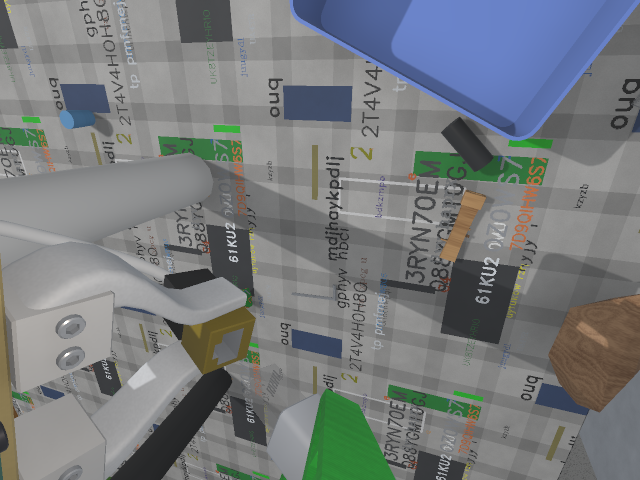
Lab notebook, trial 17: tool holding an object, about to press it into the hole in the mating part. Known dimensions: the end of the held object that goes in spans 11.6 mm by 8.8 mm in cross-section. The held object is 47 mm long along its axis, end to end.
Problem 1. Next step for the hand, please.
Roll the object 5° anticlockwise, as seen from its rear end. Then guide it straight in.
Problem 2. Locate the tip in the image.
[260, 381]
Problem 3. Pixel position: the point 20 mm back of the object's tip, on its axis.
[304, 434]
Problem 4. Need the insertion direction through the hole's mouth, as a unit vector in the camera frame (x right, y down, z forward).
[-0.67, -0.44, 0.59]
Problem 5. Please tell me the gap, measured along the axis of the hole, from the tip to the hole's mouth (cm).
1.65 cm
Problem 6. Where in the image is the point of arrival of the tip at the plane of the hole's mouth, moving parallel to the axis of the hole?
[231, 346]
